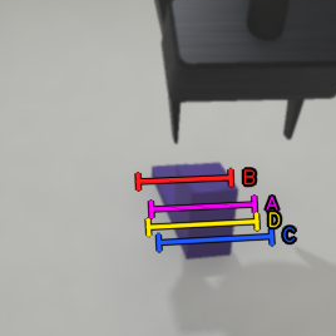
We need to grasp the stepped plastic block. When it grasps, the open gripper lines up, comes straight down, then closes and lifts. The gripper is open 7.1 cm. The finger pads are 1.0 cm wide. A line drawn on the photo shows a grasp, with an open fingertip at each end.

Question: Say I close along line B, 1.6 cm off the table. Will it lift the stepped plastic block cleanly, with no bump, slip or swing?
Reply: No.
